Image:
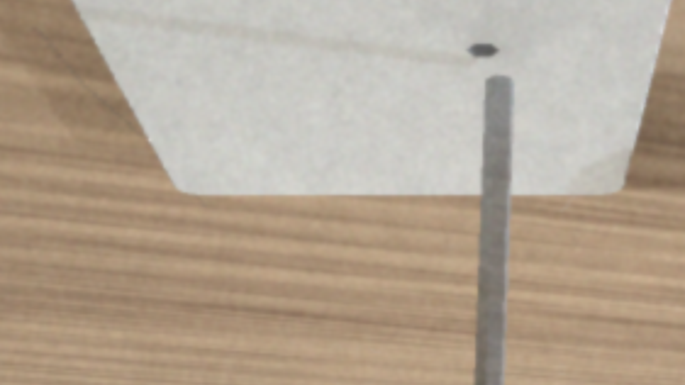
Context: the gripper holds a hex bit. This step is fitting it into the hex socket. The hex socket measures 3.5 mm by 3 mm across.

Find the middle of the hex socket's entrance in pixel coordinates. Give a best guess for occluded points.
[482, 50]
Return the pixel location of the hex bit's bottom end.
[499, 80]
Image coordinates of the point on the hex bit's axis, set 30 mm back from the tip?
[490, 361]
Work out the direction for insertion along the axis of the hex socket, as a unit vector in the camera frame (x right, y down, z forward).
[0.00, -0.99, 0.17]
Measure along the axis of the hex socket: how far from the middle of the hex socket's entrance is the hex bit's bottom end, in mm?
1.6 mm
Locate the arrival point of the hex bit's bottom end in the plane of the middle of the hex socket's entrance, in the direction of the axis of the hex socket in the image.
[499, 65]
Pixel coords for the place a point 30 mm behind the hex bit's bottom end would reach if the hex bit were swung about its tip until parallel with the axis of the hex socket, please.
[500, 364]
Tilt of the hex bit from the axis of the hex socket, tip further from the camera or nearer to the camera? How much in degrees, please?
further, 2°
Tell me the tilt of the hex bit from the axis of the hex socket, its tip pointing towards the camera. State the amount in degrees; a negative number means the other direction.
-2
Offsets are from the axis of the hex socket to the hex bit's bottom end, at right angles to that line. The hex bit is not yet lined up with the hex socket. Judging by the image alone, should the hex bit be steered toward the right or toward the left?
Toward the left
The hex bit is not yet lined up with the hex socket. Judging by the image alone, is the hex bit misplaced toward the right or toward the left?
Toward the right
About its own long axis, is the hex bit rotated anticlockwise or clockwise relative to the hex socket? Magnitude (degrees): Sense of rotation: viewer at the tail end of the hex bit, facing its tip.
Hard to tell from this view: probably between 46° clockwise and 9° clockwise. A closer look or another angle would help.
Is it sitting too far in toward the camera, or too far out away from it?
Too far out away from it
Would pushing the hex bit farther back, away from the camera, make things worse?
Yes
